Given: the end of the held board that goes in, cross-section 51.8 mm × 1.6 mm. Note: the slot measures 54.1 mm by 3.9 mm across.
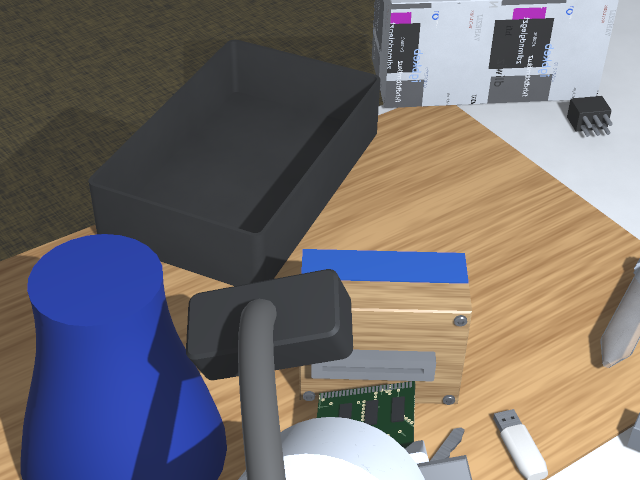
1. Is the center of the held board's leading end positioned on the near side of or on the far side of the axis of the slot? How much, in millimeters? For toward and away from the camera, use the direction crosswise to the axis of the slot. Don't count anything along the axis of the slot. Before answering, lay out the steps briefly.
Leading end at (366, 387), slot at (373, 369)
Gap along the axis ≈ 14.8 mm
Pushed straight in, it lands at (366, 366)
Its miss has a component of 3.5 px to the near side
Scale that way ≈ 1.26 px/mm
Offset = 3.5 / 1.26 = 2.8 mm
Final answer: Near side, 2.8 mm
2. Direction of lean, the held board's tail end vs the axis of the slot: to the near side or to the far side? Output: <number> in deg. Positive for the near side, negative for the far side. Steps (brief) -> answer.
Leading end at (366, 387)
20 mm back along its center line: (364, 419)
If it were straight, that would be at (367, 417)
The difference has a component of 1.4 px to the far side
At about 1.26 px/mm, that's 1.4 / 1.26 = 1.1 mm
Its tail end leans asin(1.1 / 20) = 3° that way, so its leading end points to the near side
Final answer: -3
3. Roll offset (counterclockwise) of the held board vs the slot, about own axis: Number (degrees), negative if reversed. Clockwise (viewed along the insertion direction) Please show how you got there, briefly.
Across its leading end, its midline runs from (320, 393) to (413, 381)
Matched to the slot, that would run from (318, 384) to (415, 391)
So it's rolled about 19° counterclockwise
Final answer: 19
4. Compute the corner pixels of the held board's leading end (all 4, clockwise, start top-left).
(320, 392), (413, 380), (414, 382), (321, 394)
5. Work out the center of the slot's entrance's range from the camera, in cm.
56.9 cm
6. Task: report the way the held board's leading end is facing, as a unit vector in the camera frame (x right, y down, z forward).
[0.09, -0.70, 0.71]
